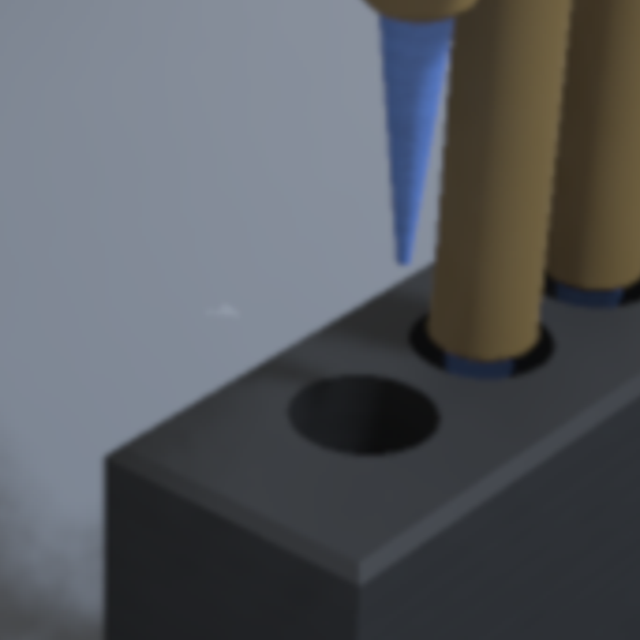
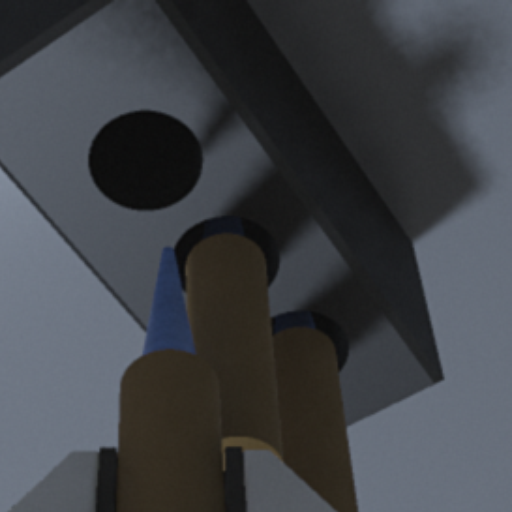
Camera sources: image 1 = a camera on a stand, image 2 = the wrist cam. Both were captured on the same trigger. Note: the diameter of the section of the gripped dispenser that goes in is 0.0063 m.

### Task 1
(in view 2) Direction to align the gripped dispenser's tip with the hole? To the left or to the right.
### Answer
Left
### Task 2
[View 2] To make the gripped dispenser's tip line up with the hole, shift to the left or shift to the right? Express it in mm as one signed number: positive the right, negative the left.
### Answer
-2.7
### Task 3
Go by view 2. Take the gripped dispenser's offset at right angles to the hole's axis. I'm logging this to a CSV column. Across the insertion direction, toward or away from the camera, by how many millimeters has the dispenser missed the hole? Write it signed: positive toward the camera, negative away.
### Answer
-3.5
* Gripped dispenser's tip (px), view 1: [403, 262]
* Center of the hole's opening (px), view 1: [363, 414]
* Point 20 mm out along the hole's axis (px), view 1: [376, 205]
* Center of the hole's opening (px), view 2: [145, 162]
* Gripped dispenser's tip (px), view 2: [167, 251]
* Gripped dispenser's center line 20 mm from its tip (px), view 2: [169, 362]
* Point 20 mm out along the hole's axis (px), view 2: [143, 261]
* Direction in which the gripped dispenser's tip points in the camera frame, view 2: [0.01, -0.67, 0.75]
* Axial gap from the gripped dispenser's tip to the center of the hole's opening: 12.9 mm
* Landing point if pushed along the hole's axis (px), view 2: [167, 188]
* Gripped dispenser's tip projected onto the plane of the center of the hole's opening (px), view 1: [394, 394]
